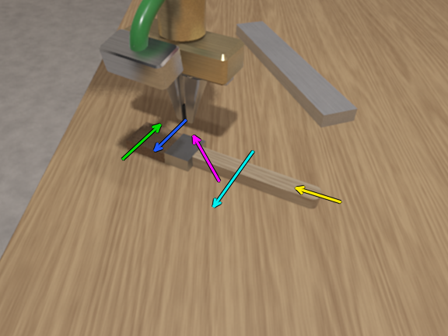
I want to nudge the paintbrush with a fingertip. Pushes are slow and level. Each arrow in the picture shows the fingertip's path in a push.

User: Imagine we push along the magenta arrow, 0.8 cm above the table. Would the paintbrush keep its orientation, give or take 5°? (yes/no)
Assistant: yes
